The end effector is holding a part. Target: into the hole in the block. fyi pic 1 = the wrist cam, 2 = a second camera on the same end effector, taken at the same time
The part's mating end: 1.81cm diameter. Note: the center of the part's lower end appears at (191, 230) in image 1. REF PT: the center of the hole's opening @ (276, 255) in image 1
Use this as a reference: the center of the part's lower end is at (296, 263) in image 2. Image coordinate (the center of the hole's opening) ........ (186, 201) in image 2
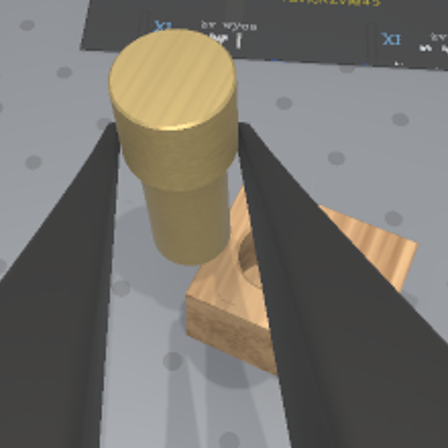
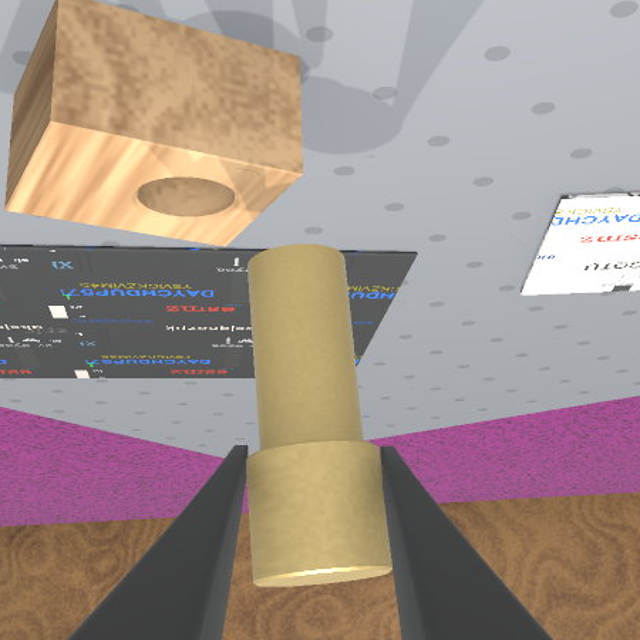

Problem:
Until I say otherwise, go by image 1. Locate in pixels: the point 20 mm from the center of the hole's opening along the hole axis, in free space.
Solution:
(282, 212)
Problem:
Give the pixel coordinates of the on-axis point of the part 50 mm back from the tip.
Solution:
(174, 98)
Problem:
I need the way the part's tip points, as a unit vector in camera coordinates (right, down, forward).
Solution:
[0.10, 0.57, 0.82]
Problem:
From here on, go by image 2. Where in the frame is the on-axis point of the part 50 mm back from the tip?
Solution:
(319, 538)
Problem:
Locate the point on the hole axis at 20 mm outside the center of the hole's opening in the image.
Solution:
(184, 300)
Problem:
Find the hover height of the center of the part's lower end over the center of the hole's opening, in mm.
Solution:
13 mm
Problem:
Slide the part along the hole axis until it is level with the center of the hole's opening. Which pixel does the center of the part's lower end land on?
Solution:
(294, 197)
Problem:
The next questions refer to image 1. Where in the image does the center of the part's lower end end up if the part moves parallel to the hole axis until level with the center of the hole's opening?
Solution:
(191, 257)
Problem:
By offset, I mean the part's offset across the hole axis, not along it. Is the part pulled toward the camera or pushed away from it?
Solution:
pulled
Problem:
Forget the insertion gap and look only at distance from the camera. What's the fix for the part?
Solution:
Move it away from the camera.
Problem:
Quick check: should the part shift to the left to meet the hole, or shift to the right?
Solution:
It should shift to the right.
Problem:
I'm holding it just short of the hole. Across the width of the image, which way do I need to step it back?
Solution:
To the right.
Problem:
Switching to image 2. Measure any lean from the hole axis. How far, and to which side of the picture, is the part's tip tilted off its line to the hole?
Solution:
3° to the left
